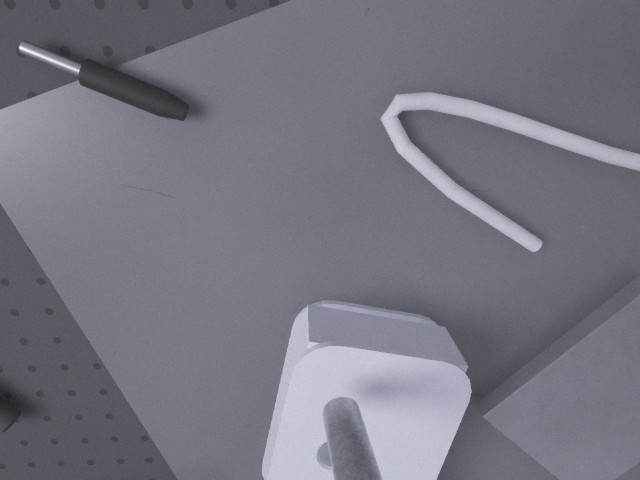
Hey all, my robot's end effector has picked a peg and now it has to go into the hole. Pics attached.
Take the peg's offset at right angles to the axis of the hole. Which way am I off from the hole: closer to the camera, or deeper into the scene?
Closer to the camera.
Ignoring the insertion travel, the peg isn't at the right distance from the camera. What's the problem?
It's too close to the camera.
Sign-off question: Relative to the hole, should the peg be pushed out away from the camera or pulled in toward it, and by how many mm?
Out away from the camera, 29.0 mm
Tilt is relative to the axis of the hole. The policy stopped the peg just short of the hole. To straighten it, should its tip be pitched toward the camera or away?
Its tip should be pitched toward the camera.
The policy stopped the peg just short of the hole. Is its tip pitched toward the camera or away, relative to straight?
Its tip is pitched away from the camera.
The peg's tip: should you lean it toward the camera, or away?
toward
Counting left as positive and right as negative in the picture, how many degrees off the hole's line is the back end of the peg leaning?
-5°
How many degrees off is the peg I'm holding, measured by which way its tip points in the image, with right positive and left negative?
-5°
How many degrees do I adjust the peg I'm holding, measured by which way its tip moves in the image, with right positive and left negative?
5°
